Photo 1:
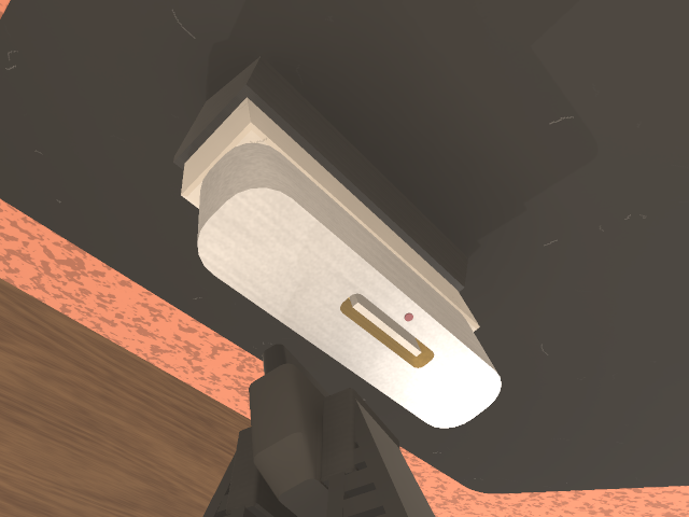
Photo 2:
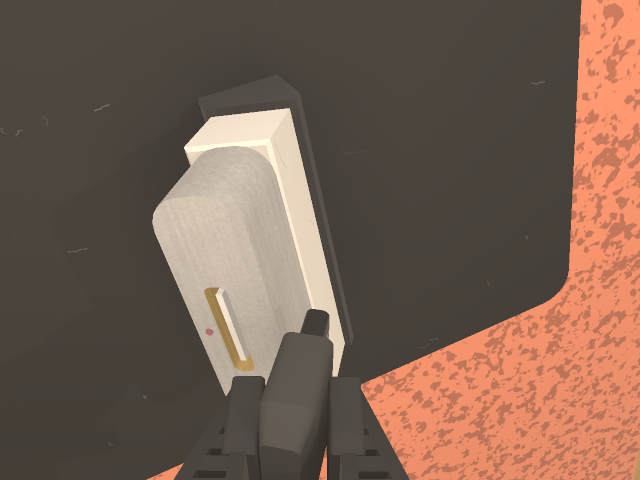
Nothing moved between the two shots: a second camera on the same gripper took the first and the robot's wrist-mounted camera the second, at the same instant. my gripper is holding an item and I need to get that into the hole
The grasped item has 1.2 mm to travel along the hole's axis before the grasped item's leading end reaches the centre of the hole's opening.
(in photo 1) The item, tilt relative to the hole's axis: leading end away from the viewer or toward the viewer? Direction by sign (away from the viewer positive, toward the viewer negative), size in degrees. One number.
0

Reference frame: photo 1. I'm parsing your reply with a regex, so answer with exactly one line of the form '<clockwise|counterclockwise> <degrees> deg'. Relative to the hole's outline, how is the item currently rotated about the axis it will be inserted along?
clockwise 12 deg

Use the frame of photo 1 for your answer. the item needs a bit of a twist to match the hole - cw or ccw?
ccw

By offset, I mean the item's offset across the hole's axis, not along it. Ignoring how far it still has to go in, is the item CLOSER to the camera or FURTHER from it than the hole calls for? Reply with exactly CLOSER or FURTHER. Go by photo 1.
FURTHER

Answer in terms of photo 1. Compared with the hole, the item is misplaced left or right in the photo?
Left
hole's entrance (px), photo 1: (389, 332)
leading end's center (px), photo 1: (305, 384)
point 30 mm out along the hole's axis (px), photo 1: (430, 436)
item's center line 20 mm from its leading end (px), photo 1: (317, 454)
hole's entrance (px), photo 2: (230, 331)
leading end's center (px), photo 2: (317, 351)
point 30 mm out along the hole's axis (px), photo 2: (181, 435)
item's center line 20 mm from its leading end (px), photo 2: (298, 421)
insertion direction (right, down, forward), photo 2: [0.20, -0.58, 0.79]
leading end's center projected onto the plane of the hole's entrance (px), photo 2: (318, 347)
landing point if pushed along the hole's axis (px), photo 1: (304, 380)

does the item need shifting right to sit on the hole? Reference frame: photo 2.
no

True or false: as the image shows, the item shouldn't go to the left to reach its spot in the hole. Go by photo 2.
False
